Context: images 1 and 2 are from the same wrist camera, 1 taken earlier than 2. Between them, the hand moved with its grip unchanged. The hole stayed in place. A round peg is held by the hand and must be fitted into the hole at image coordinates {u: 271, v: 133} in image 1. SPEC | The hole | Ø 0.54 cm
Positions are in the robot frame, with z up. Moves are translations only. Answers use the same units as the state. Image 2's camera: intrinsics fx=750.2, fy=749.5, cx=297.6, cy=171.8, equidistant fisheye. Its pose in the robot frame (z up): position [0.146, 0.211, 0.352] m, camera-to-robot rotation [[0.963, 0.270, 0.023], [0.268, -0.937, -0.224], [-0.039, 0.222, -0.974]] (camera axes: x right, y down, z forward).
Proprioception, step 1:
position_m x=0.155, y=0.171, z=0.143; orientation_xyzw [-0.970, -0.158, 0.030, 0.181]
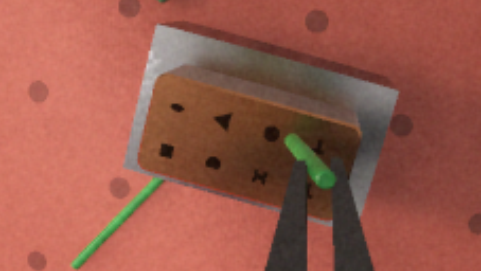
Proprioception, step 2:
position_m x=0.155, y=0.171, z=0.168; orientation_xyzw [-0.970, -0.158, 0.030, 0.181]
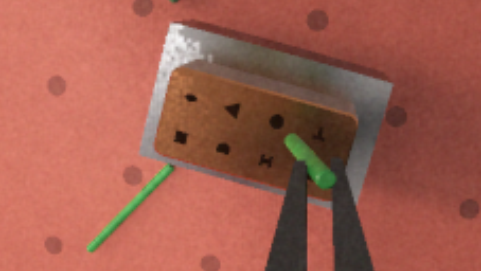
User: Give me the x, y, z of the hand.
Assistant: x=0.155, y=0.171, z=0.168
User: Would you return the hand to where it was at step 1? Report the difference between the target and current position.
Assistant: x=0.000, y=0.000, z=-0.025
